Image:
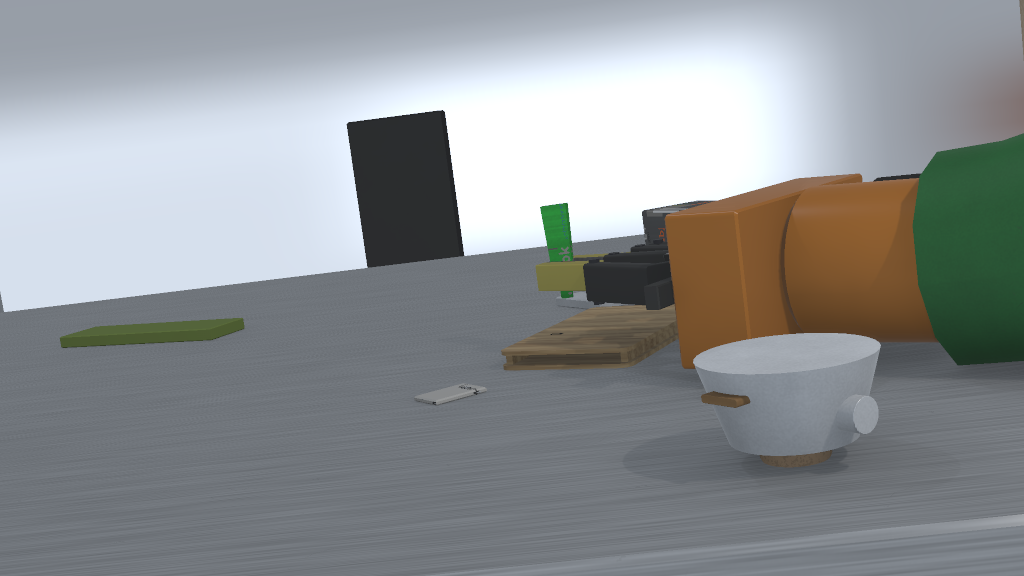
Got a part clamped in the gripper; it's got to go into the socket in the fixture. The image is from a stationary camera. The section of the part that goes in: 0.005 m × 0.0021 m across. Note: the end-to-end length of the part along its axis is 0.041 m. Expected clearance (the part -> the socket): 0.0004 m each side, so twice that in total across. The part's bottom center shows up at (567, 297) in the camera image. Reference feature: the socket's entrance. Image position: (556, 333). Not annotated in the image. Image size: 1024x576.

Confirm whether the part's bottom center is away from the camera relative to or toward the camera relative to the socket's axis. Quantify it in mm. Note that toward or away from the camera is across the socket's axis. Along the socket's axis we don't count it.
Hard to tell from this view: somewhere between 11.0 mm toward and 0.0 mm. I'd look again from closer, or from another side.
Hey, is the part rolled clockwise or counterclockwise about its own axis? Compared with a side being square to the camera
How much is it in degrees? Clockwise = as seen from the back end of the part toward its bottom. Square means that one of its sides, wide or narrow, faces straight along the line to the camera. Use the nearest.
Can't tell exactly from this view: somewhere between 30.0 degrees clockwise and 10.0 degrees counterclockwise. I'd look again from closer, or from another side.
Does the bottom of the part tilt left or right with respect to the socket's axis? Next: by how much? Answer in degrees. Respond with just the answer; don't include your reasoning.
1.3 degrees right
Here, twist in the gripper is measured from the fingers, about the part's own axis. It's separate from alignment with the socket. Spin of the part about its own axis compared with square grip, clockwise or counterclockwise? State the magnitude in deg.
Can't tell exactly from this view: somewhere between 6.0 degrees clockwise and 35.0 degrees counterclockwise. I'd look again from closer, or from another side.
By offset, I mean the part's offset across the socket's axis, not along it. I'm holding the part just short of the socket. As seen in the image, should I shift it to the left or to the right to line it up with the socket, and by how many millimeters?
To the left, 6.7 mm
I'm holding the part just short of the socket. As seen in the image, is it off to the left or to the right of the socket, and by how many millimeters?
To the right, 6.7 mm
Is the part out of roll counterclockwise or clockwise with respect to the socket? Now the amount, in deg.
Hard to tell from this view: somewhere between 12.0 degrees clockwise and 29.0 degrees counterclockwise. A closer look or another angle would help.
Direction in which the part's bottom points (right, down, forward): [0.15, 0.98, 0.11]
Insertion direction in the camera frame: [0.13, 0.98, 0.14]
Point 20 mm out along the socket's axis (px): (551, 289)
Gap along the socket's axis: 15.9 mm
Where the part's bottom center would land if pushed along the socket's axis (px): (572, 333)
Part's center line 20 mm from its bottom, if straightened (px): (561, 252)
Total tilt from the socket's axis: 2.1 degrees
